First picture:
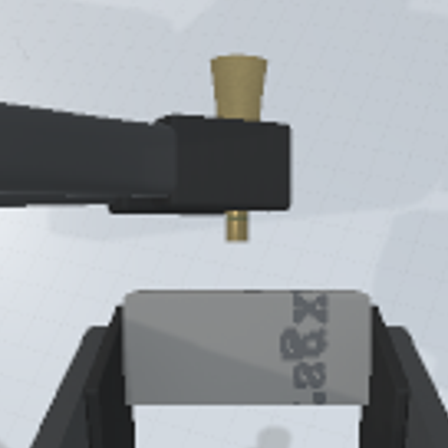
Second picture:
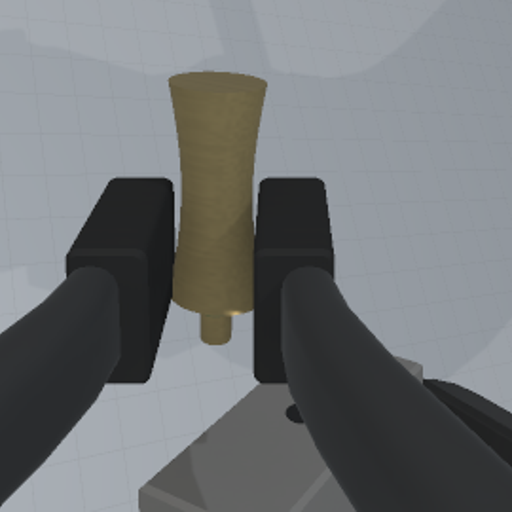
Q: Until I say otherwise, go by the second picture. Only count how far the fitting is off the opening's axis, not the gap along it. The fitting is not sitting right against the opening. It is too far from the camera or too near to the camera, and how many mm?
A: Too far from the camera, by 3.3 mm.
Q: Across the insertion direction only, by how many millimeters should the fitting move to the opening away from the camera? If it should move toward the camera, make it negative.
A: -3.3 mm
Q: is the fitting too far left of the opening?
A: yes
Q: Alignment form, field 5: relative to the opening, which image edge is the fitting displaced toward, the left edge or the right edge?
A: Left edge
